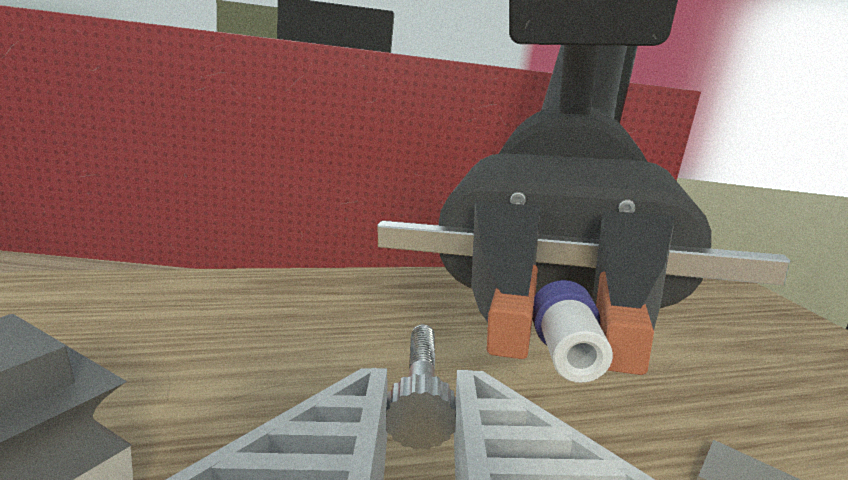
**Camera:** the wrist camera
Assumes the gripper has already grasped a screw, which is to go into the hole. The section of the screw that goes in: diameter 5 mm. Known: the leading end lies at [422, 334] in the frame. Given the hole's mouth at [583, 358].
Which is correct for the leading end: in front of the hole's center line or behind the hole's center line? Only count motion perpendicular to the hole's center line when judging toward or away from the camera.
In front

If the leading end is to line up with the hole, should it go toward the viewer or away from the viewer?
Away
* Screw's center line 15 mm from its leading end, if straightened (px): [419, 375]
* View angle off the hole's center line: 34°
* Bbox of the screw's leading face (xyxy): [411, 324, 434, 344]
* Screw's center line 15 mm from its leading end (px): [421, 380]

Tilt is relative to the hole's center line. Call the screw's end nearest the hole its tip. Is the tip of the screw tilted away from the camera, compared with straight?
No
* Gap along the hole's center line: 3.5 mm

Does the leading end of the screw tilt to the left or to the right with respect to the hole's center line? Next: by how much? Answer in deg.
Left, 1°
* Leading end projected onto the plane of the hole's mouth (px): [423, 326]
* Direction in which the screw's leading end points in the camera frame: [0.00, -0.39, 0.92]
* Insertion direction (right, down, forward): [0.03, -0.33, 0.94]

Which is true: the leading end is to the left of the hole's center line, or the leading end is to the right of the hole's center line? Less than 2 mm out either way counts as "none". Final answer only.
Left

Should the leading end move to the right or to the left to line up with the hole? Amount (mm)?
Right, 31.8 mm
